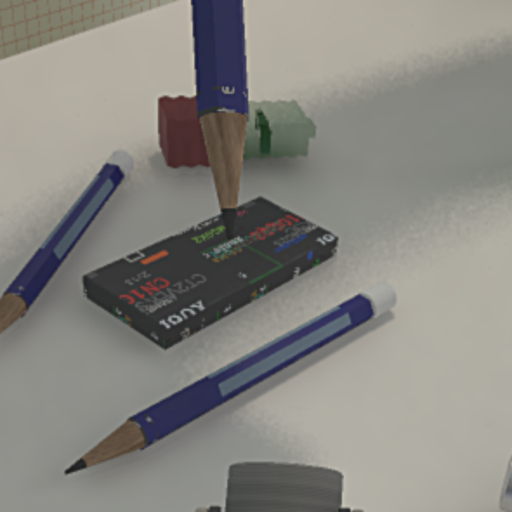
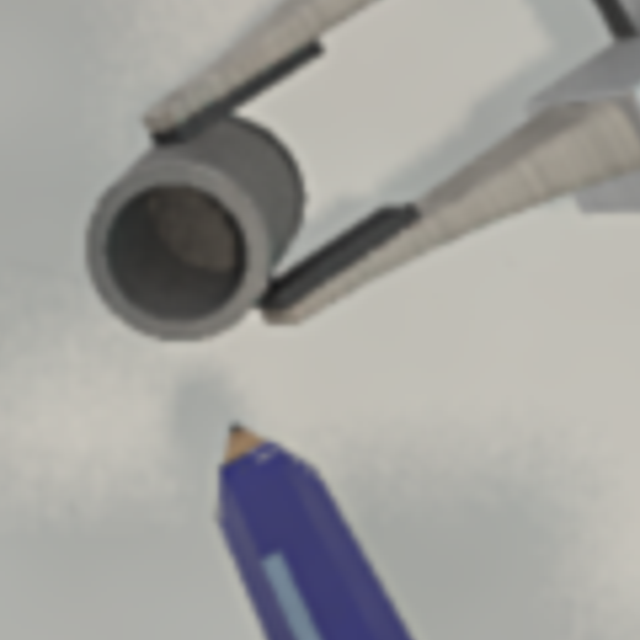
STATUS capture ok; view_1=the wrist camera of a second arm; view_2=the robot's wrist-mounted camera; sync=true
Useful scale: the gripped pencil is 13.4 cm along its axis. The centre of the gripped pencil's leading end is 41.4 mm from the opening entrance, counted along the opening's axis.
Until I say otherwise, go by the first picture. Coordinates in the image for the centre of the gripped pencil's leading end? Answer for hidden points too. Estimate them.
x=230, y=239

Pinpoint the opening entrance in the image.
x=286, y=469

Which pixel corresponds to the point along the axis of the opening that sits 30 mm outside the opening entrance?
x=298, y=314

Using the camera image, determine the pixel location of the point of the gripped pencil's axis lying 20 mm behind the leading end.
x=224, y=132

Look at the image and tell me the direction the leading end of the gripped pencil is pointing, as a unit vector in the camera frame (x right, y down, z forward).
[0.05, 1.00, 0.02]

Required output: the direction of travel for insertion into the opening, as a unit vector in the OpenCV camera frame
[-0.07, 0.97, -0.23]

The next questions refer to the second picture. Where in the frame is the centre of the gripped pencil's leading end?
x=235, y=429

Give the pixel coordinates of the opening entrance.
x=176, y=253

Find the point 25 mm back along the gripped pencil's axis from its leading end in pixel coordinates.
x=270, y=501

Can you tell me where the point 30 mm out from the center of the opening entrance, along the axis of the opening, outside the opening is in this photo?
x=126, y=317

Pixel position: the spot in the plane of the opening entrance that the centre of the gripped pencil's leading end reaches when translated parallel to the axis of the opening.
x=289, y=327

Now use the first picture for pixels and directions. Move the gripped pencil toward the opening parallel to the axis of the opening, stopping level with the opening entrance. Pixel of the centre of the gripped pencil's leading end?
x=208, y=459

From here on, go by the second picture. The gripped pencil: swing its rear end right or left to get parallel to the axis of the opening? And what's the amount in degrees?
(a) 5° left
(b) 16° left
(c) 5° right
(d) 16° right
b

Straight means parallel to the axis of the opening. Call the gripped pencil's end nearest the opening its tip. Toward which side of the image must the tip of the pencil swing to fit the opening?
Right

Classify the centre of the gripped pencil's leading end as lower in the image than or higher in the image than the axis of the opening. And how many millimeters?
8.7 mm lower

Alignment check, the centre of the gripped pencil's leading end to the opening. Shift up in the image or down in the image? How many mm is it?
8.7 mm up

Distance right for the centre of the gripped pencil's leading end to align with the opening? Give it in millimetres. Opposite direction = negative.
-12.5

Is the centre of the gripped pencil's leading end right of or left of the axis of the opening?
right

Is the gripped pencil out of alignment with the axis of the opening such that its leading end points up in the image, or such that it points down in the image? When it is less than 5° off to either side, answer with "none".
none
